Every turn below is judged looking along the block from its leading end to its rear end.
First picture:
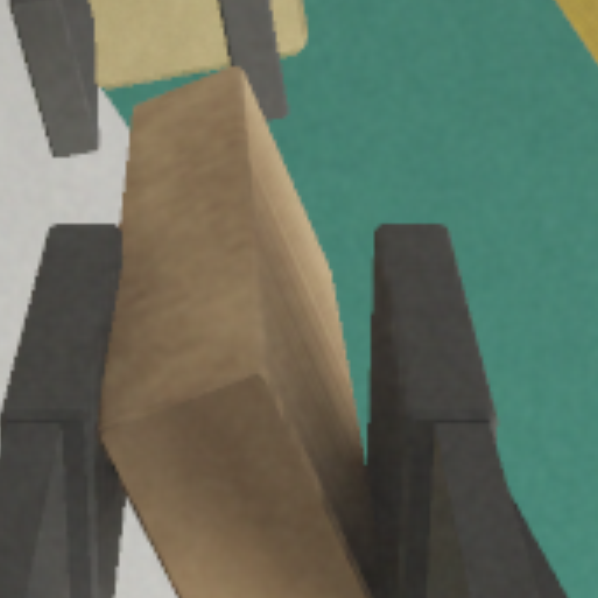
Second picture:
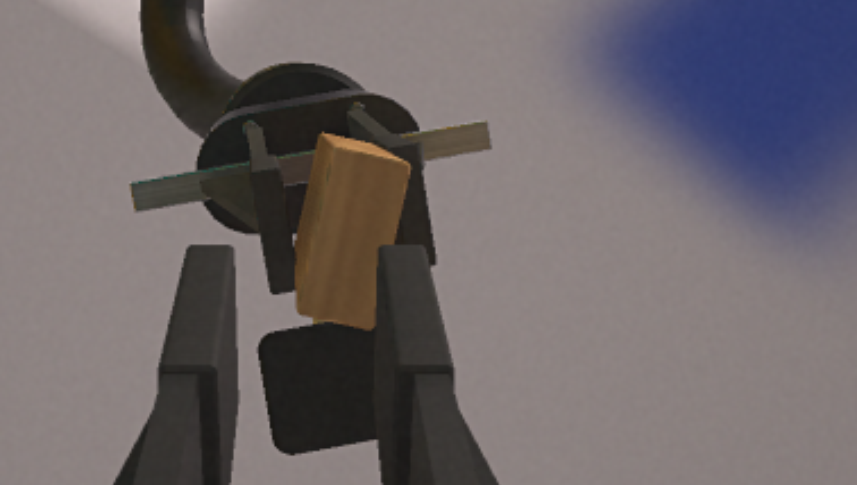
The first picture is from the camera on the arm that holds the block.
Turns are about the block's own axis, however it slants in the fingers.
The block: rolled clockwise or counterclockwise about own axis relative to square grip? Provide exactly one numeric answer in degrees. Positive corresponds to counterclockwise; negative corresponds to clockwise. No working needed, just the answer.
-22
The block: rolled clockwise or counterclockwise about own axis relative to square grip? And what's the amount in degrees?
clockwise, 22°
